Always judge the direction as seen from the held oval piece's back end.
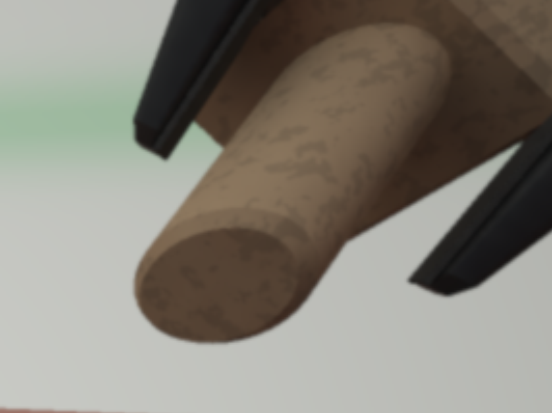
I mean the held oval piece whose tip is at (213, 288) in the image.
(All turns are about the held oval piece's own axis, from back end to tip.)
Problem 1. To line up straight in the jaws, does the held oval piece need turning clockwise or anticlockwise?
clockwise
